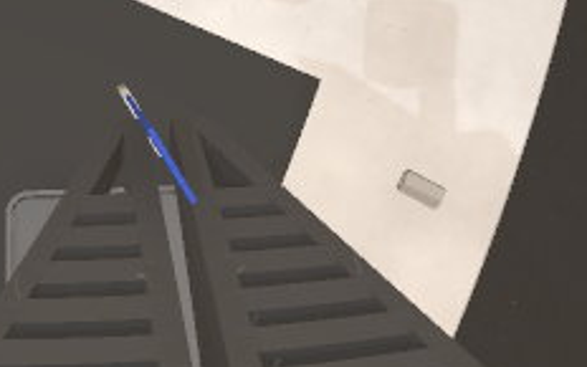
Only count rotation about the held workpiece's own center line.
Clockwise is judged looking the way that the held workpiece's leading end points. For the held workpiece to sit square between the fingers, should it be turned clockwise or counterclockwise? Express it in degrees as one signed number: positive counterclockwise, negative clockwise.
-30
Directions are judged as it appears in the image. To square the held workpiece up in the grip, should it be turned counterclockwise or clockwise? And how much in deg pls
Clockwise, 30 deg
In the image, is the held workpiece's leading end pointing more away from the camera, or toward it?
Away
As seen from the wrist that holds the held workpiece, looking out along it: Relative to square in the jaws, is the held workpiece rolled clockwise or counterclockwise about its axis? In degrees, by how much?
Counterclockwise, 30 deg
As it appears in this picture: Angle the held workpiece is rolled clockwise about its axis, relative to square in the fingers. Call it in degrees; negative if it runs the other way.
-30
